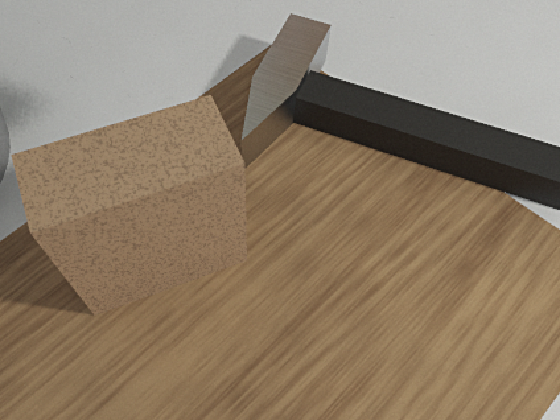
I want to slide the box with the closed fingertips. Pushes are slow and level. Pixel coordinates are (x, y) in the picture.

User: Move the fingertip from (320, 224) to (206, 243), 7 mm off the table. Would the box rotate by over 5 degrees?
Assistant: No.
